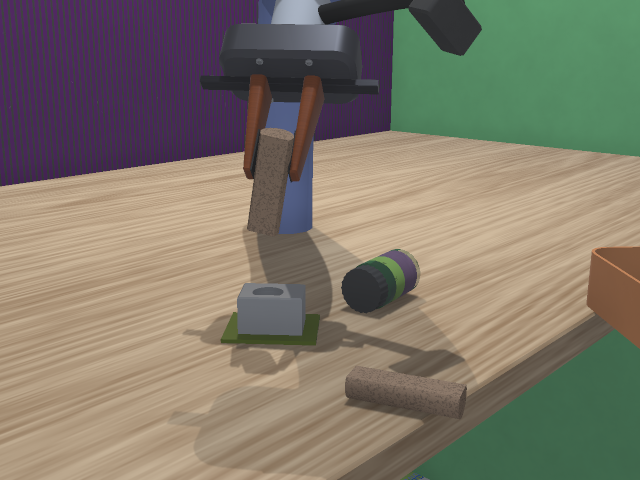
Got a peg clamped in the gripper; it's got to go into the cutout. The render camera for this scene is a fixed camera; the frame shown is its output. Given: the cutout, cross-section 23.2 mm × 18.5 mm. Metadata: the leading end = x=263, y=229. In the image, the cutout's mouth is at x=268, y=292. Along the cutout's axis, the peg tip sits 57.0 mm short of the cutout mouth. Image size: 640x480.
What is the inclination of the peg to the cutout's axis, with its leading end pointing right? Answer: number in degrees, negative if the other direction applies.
-8
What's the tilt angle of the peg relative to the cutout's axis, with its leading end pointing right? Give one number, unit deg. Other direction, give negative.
-8
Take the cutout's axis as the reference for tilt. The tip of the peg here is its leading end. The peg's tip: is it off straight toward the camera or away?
Away, by 14°.
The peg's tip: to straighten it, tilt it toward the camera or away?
Toward, by 14°.
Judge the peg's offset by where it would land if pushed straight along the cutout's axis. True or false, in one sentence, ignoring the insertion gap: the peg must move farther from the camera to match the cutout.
True, it must move farther from the camera.
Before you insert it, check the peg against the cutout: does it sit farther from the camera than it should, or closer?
Closer
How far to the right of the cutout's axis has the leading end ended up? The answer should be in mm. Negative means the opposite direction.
-2.9
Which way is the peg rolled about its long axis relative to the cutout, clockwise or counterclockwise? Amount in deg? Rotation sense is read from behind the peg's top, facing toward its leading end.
7° clockwise
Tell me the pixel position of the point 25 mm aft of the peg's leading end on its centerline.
x=268, y=196
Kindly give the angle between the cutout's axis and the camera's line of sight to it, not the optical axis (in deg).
71
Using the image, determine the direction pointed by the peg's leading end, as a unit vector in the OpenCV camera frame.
[-0.16, 0.87, 0.47]
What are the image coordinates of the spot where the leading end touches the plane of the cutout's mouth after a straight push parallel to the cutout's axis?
x=264, y=309
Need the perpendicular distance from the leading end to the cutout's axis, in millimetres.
36.7
